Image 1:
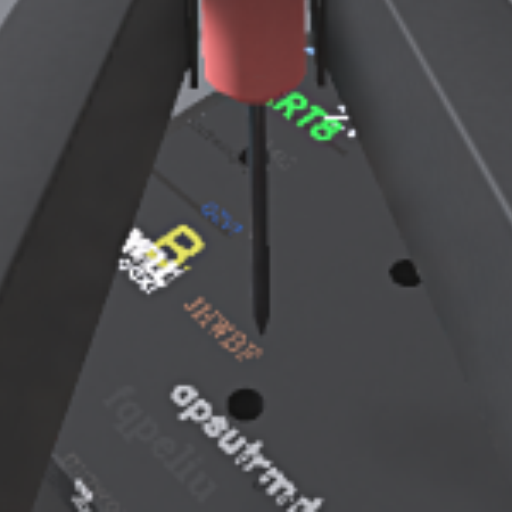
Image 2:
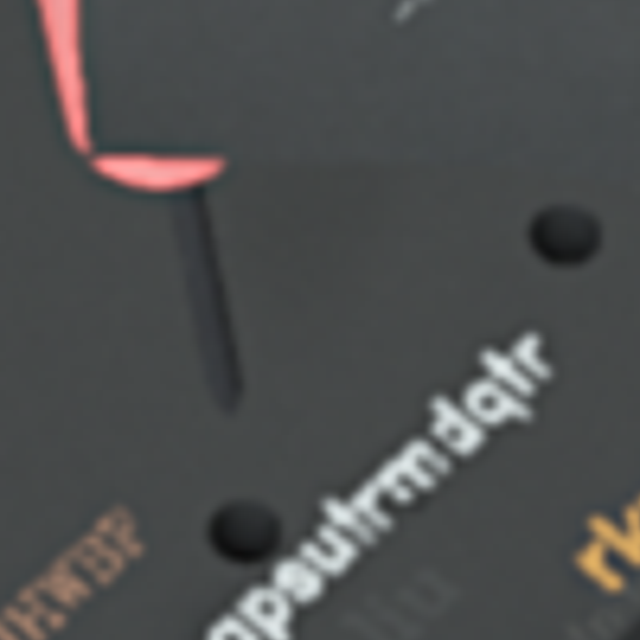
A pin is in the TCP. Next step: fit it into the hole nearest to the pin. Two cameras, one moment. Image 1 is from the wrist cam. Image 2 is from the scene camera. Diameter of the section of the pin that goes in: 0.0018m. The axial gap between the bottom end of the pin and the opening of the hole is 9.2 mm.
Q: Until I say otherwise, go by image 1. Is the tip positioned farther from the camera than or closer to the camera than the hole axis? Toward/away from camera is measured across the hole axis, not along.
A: Farther

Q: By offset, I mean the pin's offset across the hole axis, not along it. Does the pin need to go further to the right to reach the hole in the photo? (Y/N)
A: N

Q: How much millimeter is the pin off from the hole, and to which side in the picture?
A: 2 mm to the right

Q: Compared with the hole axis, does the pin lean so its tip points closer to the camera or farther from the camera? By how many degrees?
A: 7.1° closer

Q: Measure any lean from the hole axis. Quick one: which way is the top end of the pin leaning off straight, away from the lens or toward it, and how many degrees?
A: Away from the lens, 7.1°
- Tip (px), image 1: [261, 335]
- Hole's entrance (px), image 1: [245, 404]
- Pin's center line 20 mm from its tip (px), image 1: [257, 169]
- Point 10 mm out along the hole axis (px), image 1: [244, 336]
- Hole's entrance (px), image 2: [245, 531]
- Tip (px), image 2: [231, 414]
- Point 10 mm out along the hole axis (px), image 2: [249, 435]
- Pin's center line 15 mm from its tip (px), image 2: [200, 268]
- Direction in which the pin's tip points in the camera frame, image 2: [0.16, 0.51, 0.84]
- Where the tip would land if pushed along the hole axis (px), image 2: [227, 503]
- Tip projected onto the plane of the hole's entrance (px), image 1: [262, 398]

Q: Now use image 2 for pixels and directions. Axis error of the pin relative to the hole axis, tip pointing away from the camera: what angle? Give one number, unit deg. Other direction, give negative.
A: +1.4
